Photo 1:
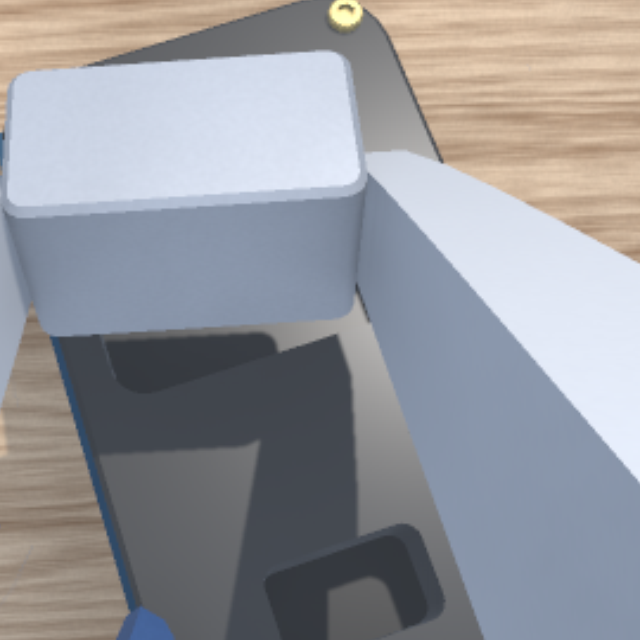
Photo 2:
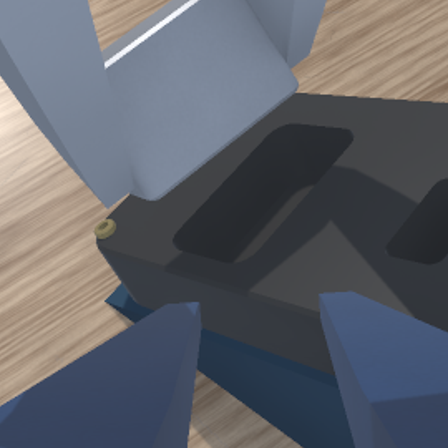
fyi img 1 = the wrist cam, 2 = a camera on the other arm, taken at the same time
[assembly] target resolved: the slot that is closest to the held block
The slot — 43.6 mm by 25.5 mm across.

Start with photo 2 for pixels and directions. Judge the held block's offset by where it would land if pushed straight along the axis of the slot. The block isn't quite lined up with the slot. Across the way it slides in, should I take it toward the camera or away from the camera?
away
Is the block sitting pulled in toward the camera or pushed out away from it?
Pulled in toward the camera, 6 mm.
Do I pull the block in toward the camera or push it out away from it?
Push it out away from the camera, 6 mm.
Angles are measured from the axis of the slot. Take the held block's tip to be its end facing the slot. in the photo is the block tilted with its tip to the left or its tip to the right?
right
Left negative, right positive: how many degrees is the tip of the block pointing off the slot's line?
5°
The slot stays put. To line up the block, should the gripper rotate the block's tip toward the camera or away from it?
Rotate the tip 14° away from the camera.
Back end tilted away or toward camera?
away
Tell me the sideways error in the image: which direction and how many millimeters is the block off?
Left, 5 mm
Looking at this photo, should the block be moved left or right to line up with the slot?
It should be moved right.
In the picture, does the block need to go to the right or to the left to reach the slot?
It needs to go to the right.
